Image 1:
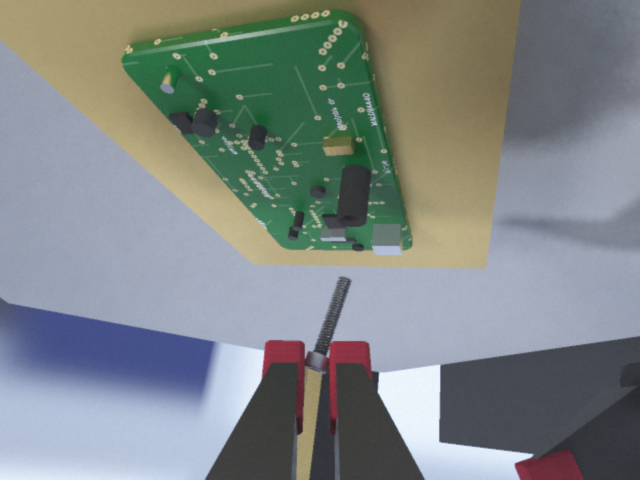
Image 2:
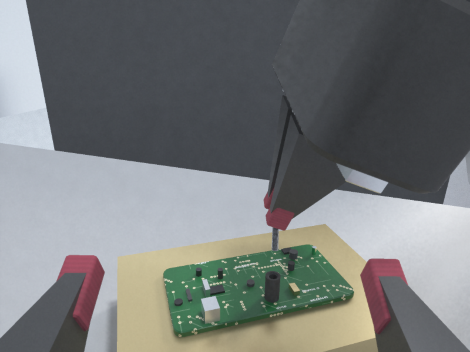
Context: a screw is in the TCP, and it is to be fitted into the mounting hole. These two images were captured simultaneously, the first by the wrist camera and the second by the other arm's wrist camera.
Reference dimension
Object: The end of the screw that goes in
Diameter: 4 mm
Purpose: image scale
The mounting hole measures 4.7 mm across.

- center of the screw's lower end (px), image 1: [345, 278]
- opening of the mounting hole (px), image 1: [351, 220]
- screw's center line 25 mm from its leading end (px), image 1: [315, 367]
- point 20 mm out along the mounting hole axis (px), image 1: [344, 285]
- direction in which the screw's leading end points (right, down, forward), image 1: [0.33, -0.86, 0.38]
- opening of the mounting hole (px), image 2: [272, 275]
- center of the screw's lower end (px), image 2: [274, 249]
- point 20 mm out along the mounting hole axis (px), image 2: [274, 247]
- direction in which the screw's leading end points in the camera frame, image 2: [-0.01, 0.98, 0.18]
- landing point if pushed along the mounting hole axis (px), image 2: [273, 275]
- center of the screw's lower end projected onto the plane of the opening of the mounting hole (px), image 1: [351, 220]
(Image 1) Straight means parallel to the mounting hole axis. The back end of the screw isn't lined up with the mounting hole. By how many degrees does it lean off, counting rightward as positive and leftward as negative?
-11.8°
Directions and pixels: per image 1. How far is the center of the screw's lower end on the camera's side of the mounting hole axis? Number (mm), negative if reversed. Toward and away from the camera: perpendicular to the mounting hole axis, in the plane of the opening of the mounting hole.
0.2
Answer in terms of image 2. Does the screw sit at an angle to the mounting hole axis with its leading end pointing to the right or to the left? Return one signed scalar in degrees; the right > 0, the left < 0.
1.4
